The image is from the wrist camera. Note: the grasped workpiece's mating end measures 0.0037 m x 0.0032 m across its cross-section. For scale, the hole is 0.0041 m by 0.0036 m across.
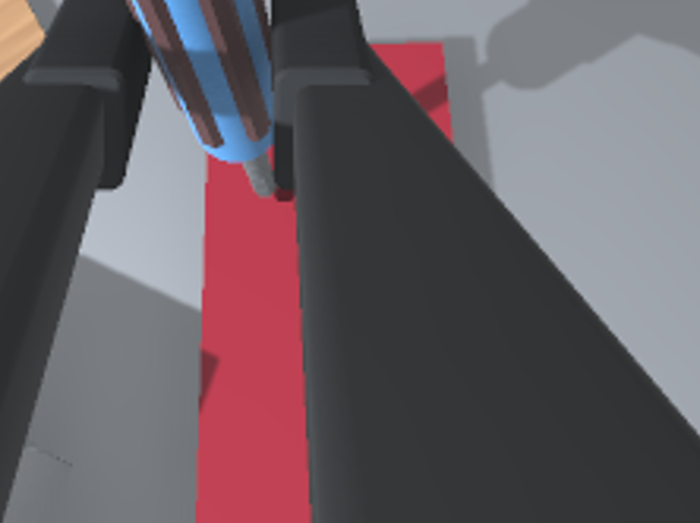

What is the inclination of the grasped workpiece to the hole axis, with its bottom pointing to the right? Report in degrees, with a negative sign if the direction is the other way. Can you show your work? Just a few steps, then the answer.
Bottom at (264, 185)
50 mm back along its center line: (220, 63)
If it were straight, that would be at (219, 60)
The difference has a component of 0.0 px to the right
At about 8.84 px/mm, that's 0.0 / 8.84 = 0.0 mm
Its top leans asin(0.0 / 50) = 0° that way
Answer: 0
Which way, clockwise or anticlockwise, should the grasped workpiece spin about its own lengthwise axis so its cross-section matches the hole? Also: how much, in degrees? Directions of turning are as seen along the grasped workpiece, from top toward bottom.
Unclear from this view: somewhere between 13° clockwise and 17° anticlockwise. I'd look again from closer, or from another side.
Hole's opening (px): (284, 189)
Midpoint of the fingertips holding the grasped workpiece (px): (212, 26)
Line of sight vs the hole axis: 16°
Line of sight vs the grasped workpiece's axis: 16°
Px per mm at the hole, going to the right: 6.6
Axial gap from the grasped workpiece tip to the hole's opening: 6.7 mm
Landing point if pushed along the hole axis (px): (269, 197)
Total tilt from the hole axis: 0°
